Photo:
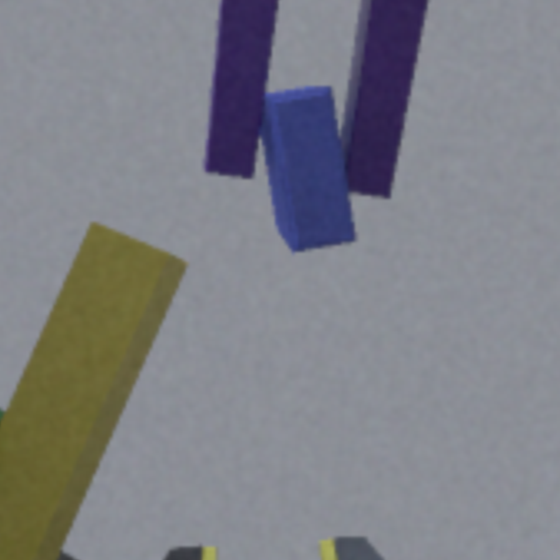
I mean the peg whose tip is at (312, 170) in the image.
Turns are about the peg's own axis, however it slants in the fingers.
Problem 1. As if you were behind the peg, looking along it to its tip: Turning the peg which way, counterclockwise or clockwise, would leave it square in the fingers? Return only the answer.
counterclockwise
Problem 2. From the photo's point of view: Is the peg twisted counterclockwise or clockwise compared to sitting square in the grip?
counterclockwise
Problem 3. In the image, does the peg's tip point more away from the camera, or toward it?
toward
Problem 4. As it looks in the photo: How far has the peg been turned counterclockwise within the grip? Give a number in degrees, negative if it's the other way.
18
